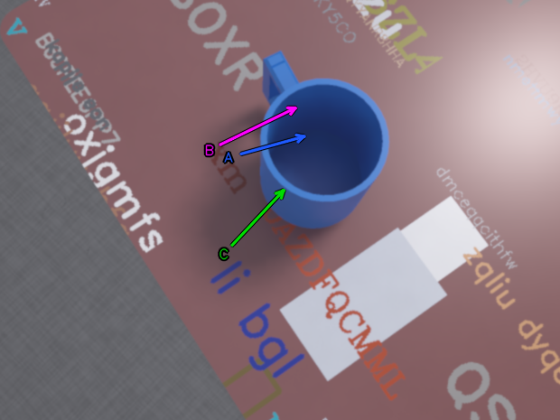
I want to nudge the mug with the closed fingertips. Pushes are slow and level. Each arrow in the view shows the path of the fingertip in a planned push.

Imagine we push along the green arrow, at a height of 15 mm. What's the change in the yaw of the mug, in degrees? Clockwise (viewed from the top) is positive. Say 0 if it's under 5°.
0
